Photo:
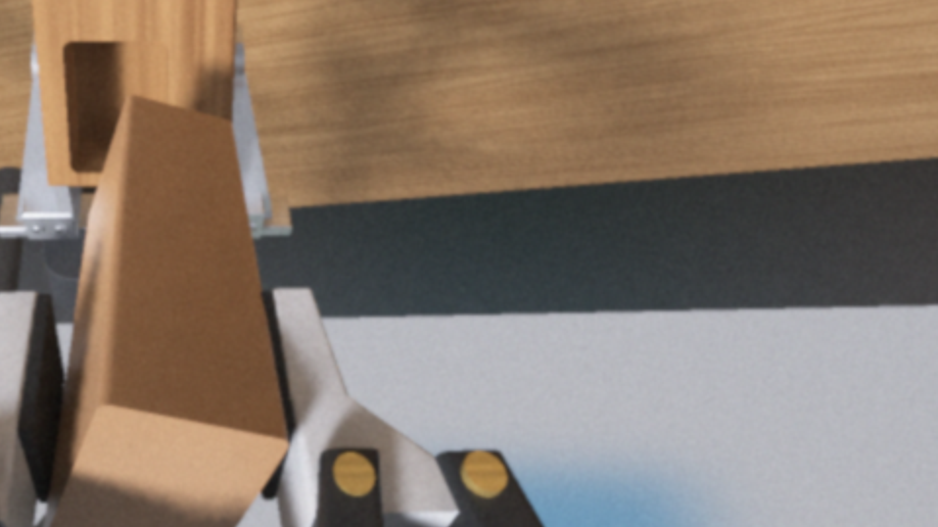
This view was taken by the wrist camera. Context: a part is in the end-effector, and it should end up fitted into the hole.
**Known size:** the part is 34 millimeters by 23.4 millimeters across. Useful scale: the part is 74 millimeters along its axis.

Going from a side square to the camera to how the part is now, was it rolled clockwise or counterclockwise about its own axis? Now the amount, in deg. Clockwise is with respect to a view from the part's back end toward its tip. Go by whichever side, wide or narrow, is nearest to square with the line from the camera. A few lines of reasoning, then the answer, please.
Across its tip, its midline runs from (106, 158) to (208, 184)
Square to the camera, that would run from (105, 171) to (211, 172)
So it's rolled about 16° clockwise
Answer: 16° clockwise
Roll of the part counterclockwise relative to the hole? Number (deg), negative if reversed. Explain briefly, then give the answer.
Across its tip, its midline runs from (106, 158) to (208, 184)
Matched to the hole, that would run from (105, 172) to (211, 171)
So it's rolled about 17° clockwise
Answer: -17
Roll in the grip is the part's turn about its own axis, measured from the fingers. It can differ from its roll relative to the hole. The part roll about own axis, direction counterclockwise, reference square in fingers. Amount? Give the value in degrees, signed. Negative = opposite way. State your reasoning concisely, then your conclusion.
Across its tip, its midline runs from (106, 158) to (208, 184)
Square in the fingers, that would run from (105, 171) to (211, 171)
So it's rolled about 17° clockwise
Answer: -17
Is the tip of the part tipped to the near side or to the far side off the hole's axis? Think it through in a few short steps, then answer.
If it were straight, the part would be seen about 28° from end-on
It's seen about 35° from end-on
Its back end leans 35 - 28 = 7° to the far side, so its tip points to the near side
Answer: Near side
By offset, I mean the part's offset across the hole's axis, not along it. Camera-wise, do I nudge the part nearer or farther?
nearer
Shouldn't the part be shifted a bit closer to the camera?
Yes
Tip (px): (158, 171)
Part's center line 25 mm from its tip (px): (157, 247)
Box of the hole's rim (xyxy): [61, 40, 168, 173]
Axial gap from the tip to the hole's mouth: 26.3 mm
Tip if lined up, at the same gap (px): (110, 157)
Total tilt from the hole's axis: 6°
